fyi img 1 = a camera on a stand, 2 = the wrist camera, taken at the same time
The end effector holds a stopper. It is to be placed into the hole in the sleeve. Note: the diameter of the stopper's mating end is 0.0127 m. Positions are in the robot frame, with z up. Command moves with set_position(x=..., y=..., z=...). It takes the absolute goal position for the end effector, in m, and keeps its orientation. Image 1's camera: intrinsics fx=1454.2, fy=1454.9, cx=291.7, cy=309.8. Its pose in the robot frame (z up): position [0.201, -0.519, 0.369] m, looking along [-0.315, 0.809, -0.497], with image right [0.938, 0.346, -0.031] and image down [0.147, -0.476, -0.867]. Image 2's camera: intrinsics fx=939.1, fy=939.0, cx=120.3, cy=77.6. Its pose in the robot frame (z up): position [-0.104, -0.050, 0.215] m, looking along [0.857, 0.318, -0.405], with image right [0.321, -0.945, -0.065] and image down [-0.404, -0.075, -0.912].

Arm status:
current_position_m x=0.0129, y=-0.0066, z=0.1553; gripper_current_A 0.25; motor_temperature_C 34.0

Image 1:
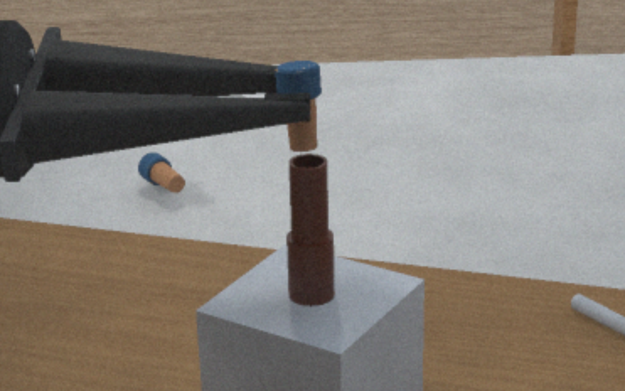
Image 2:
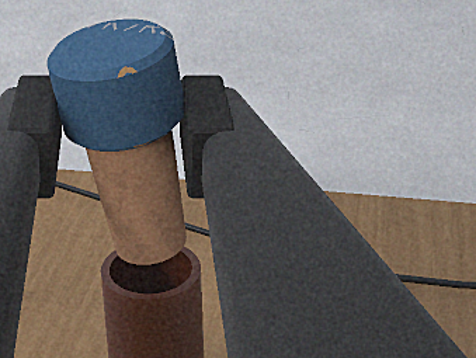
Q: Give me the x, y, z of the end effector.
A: x=0.0129, y=-0.0066, z=0.1553
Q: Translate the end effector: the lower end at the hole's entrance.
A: set_position(x=0.0143, y=-0.0058, z=0.1492)
